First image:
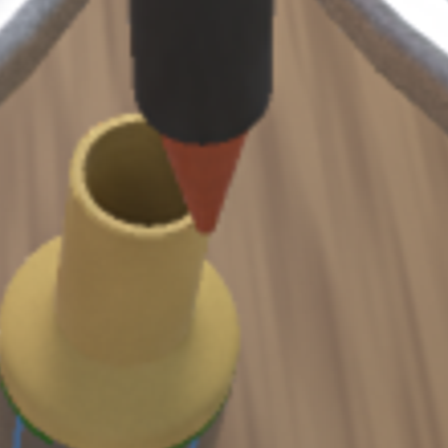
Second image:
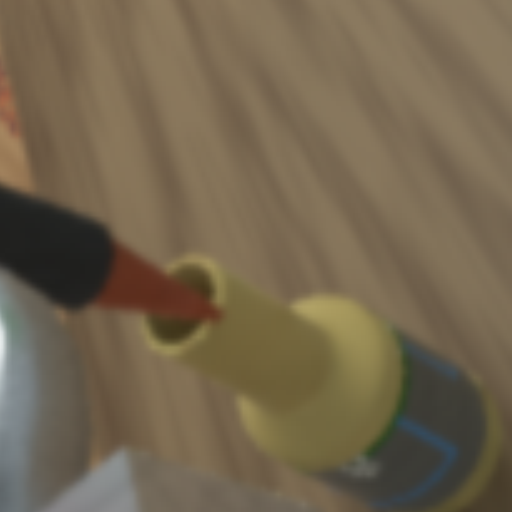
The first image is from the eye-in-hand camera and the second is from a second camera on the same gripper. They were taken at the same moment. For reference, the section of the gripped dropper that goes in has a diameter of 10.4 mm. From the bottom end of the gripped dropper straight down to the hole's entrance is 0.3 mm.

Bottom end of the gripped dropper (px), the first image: [205, 225]
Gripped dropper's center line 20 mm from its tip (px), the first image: [203, 111]
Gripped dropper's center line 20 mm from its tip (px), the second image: [106, 274]
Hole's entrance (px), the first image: [145, 172]
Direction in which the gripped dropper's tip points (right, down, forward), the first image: [0.01, 0.72, 0.70]
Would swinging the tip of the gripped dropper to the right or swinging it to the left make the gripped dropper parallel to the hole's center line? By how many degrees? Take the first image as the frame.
7 deg left
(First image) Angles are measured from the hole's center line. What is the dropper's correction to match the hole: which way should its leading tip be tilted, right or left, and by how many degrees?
Left, 7 degrees
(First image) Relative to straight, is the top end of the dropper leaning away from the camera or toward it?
It leans 4 degrees toward the camera.
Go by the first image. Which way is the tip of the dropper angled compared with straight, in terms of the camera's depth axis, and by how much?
Away from the camera, 4°
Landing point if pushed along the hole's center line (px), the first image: [205, 227]
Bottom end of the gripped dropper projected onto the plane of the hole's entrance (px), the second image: [220, 316]
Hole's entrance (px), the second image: [179, 303]
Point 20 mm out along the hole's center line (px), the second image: [81, 248]
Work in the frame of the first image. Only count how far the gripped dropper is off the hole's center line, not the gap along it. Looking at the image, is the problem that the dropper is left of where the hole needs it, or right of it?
It's right of it.
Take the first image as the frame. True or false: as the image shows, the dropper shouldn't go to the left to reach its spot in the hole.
False
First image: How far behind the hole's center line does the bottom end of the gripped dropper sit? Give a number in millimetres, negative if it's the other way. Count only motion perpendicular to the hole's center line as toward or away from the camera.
-5.1
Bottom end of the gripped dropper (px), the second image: [218, 315]
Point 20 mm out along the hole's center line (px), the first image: [166, 49]
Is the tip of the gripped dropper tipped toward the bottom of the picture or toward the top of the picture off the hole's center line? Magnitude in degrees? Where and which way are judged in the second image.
8 deg up
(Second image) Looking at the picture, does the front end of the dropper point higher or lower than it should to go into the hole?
higher
